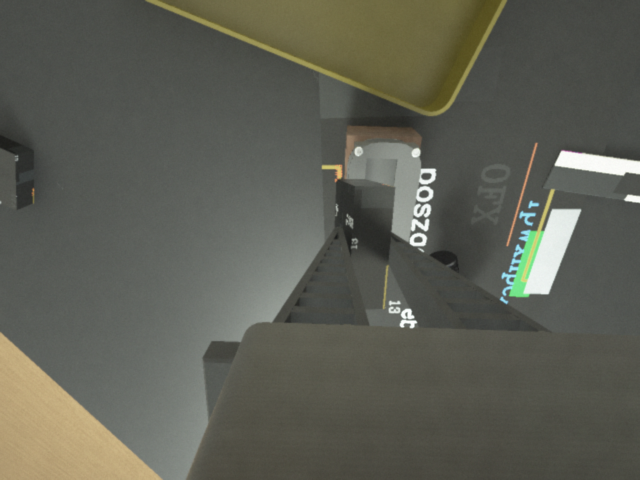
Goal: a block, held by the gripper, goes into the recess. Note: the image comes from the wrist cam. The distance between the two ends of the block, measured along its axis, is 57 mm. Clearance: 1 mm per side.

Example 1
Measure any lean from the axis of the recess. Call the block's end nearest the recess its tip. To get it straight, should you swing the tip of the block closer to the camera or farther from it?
closer

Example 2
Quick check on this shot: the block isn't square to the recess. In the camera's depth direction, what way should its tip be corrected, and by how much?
Toward the camera, 12°

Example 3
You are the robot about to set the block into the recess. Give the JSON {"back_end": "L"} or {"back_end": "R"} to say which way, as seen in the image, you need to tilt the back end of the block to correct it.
{"back_end": "L"}

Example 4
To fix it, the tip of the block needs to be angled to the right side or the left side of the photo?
It needs to be angled to the right side.

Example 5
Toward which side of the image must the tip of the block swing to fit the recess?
Right

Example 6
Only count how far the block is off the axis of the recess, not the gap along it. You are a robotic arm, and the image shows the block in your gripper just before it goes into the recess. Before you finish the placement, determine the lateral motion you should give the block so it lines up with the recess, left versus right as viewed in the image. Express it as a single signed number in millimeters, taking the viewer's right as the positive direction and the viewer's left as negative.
+21.9 mm
